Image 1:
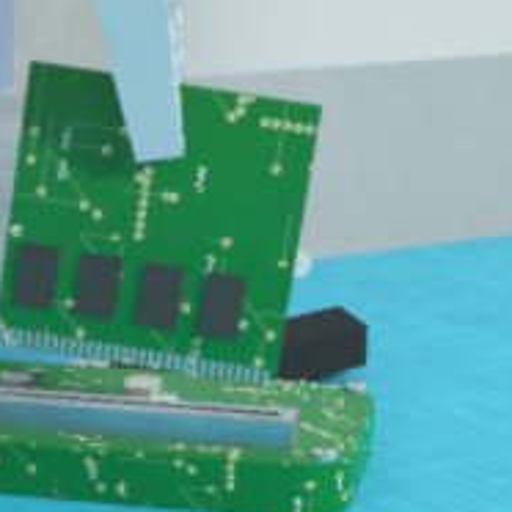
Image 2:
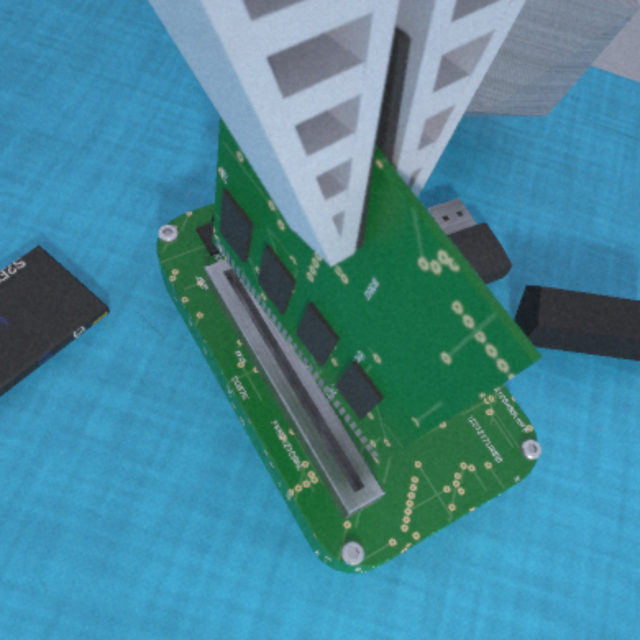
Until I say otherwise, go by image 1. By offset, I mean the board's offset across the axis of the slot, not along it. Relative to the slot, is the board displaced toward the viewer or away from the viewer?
Away from the viewer

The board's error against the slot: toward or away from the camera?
Away

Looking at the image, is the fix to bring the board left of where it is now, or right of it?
The fix is to bring it right.

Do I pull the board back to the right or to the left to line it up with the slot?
right

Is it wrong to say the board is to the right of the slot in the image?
Yes

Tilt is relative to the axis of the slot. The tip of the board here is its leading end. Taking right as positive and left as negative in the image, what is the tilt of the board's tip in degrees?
-8°
